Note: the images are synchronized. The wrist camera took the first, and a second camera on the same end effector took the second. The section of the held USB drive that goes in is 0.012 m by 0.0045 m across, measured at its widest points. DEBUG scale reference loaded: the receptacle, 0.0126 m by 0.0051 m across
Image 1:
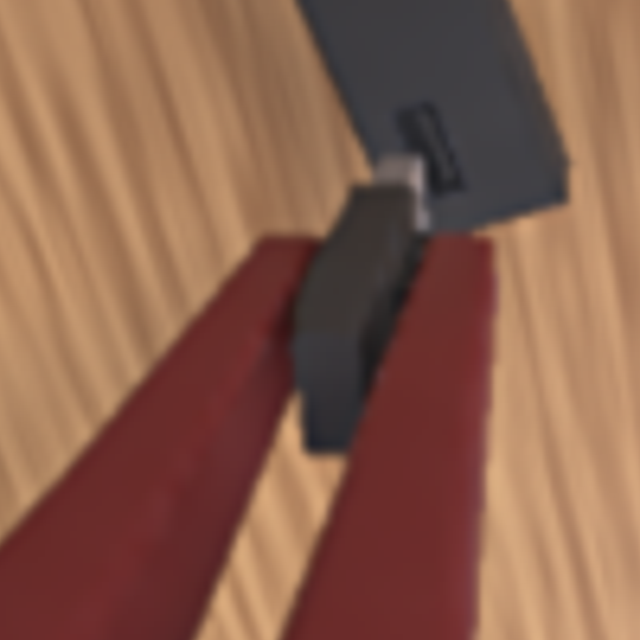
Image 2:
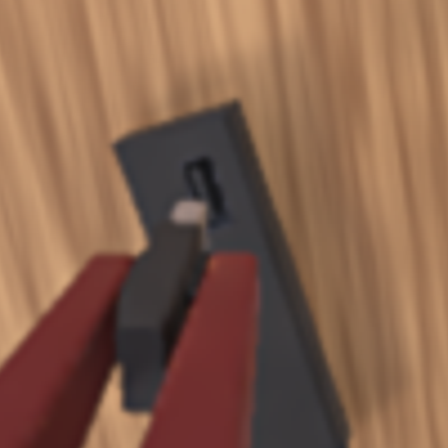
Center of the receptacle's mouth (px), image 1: x=429, y=151
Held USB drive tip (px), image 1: x=403, y=206
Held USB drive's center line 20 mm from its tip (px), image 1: x=375, y=278
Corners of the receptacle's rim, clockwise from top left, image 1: x=391, y=112, x=430, y=101, x=467, y=189, x=428, y=200
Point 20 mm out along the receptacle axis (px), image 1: x=413, y=231
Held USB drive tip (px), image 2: x=193, y=237
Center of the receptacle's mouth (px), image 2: x=207, y=193
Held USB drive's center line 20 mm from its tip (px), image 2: x=173, y=288
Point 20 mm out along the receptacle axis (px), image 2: x=186, y=221
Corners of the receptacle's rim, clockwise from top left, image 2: x=181, y=164, x=208, y=155, x=232, y=223, x=205, y=231
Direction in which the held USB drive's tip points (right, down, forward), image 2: [0.01, -0.39, 0.92]
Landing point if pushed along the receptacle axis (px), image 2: x=212, y=209
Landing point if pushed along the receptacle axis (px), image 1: x=420, y=130
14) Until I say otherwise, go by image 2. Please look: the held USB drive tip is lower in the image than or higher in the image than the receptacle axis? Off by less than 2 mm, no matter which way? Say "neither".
Lower
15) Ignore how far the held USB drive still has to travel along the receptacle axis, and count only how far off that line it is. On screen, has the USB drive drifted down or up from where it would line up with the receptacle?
Down
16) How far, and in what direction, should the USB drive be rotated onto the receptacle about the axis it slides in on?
18 degrees counterclockwise
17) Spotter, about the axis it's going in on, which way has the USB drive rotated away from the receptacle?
Clockwise
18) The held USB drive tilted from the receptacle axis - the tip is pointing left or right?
Left
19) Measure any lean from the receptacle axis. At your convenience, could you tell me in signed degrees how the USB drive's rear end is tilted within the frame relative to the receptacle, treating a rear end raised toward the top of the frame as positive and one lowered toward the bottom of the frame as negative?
-7°
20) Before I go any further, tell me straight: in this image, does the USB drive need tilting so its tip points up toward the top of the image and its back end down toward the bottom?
No
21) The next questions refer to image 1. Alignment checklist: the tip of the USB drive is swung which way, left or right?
right
